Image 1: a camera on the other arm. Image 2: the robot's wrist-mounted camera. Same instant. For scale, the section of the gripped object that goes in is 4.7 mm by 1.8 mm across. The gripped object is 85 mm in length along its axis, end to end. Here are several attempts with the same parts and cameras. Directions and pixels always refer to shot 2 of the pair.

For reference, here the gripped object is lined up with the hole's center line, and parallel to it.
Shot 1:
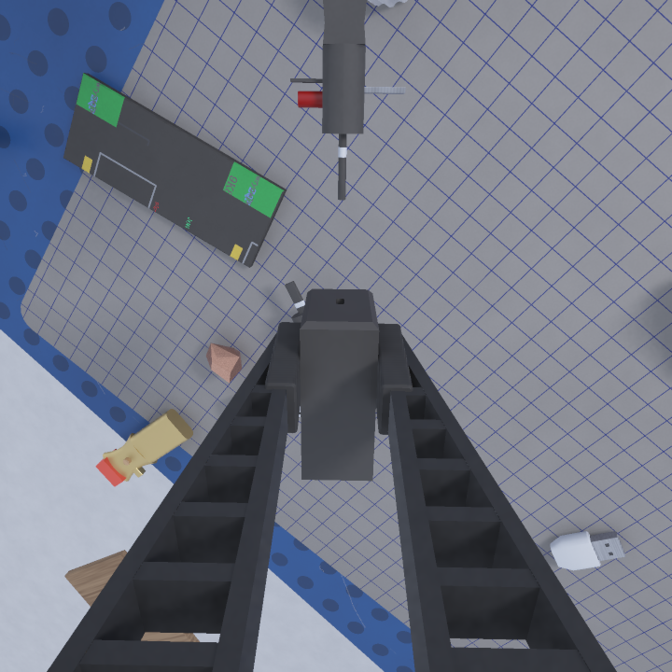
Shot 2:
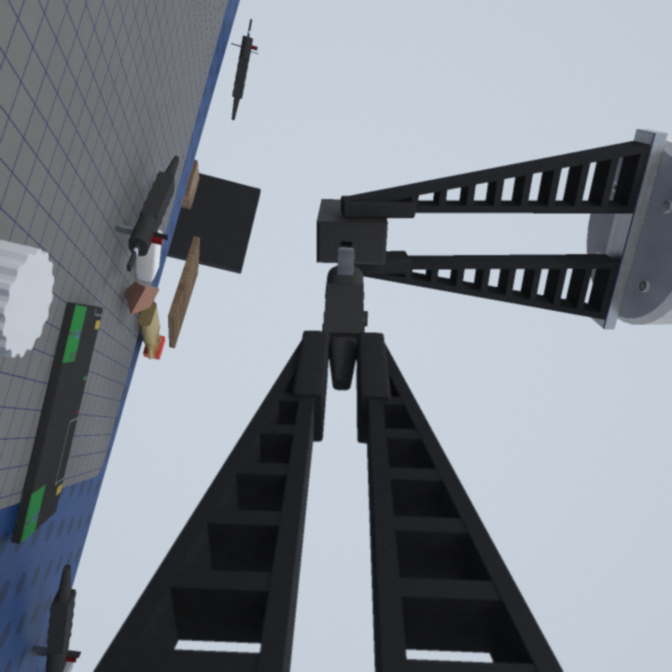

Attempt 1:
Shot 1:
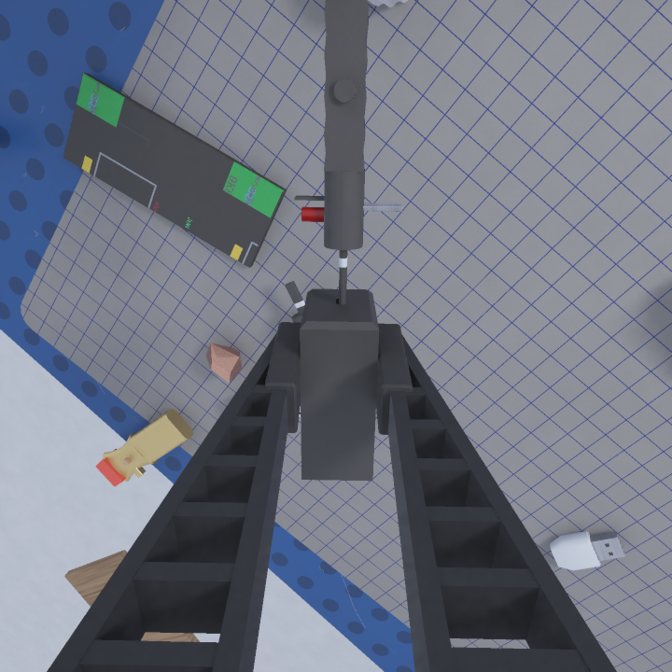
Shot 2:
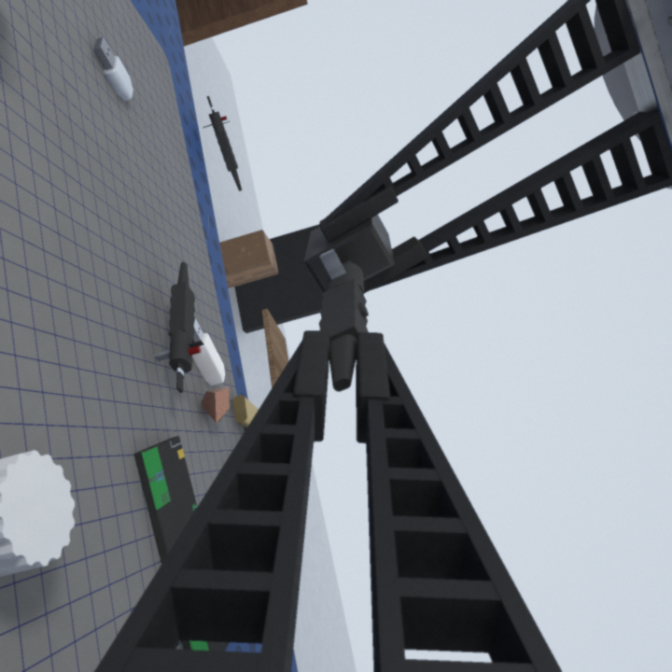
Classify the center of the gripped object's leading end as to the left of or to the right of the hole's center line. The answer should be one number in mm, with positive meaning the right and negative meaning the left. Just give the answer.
0.5
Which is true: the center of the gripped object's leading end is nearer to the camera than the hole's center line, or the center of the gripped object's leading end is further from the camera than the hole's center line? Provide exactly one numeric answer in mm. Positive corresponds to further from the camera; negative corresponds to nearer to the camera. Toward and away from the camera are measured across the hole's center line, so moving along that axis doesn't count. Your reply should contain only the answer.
-1.0
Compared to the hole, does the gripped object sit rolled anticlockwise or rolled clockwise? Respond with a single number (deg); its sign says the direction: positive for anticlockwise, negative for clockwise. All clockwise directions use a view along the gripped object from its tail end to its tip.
-3
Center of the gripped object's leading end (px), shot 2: [345, 264]
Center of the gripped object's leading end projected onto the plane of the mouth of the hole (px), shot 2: [345, 264]
